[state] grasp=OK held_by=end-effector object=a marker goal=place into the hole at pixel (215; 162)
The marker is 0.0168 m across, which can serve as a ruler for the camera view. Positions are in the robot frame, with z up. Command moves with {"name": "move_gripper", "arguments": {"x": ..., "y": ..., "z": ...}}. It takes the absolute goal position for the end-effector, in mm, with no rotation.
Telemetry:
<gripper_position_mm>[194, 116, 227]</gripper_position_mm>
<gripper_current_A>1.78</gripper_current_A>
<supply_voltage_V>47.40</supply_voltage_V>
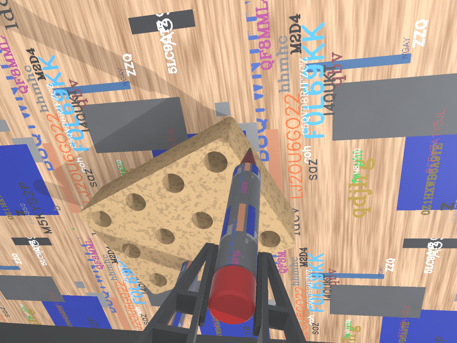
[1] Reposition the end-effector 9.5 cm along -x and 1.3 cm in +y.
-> {"name": "move_gripper", "arguments": {"x": 99, "y": 129, "z": 227}}
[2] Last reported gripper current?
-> 1.78 A
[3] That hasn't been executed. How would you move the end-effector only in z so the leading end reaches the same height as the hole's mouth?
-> {"name": "move_gripper", "arguments": {"x": 194, "y": 116, "z": 227}}
